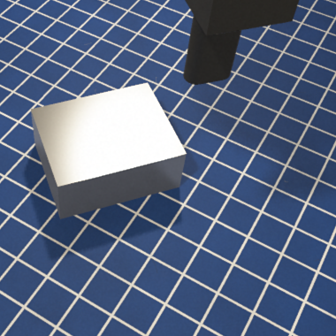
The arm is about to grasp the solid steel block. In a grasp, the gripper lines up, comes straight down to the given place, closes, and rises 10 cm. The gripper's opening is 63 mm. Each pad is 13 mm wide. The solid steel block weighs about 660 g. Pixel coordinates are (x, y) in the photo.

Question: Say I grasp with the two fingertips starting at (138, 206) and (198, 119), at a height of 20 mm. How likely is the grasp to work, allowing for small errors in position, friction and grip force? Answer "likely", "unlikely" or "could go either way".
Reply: unlikely
